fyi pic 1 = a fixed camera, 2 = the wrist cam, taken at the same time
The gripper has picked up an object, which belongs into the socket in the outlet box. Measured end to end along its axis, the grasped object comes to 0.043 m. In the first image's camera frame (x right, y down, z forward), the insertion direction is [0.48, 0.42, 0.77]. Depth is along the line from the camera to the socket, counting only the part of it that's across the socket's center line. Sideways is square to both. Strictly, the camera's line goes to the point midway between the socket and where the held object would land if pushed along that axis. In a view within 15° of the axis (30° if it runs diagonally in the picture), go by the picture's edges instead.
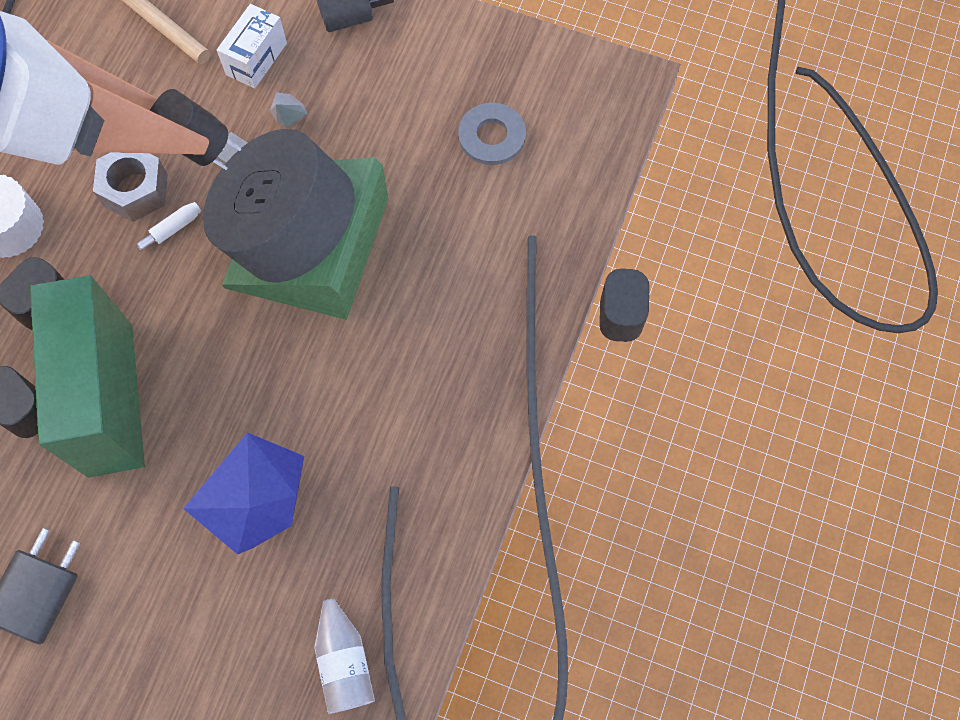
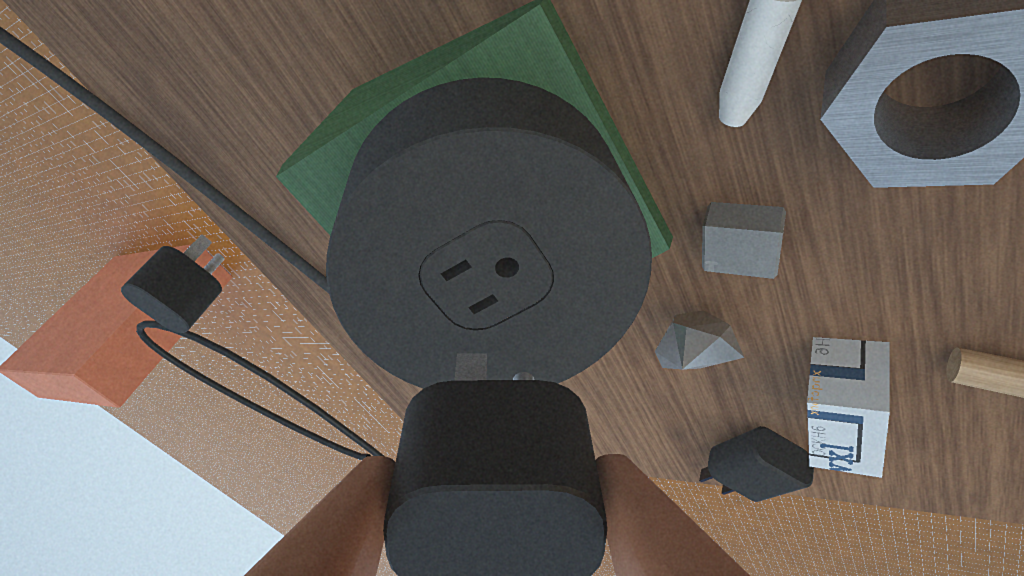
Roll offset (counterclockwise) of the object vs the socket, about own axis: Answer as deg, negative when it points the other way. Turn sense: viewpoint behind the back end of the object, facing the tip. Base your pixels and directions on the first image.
-32

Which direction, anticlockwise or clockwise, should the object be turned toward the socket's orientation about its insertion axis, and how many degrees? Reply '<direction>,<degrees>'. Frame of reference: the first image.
anticlockwise,32

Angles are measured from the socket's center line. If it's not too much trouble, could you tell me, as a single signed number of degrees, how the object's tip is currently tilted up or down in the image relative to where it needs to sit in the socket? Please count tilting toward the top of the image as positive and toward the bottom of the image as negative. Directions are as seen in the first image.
+7°

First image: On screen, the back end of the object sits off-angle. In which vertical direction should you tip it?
Up

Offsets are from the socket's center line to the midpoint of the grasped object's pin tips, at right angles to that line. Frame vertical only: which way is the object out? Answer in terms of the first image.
Toward the top
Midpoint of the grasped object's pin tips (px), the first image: (227, 153)
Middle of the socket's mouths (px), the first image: (257, 191)
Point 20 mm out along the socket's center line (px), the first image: (234, 172)
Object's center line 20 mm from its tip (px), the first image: (200, 136)
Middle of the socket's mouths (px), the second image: (487, 278)
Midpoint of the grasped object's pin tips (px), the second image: (496, 379)
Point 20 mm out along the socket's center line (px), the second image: (491, 328)
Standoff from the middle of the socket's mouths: 31.0 mm
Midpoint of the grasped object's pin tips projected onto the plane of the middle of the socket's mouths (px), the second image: (489, 295)
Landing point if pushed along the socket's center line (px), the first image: (263, 184)

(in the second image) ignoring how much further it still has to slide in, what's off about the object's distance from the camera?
it's too far

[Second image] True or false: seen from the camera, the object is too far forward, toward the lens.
False
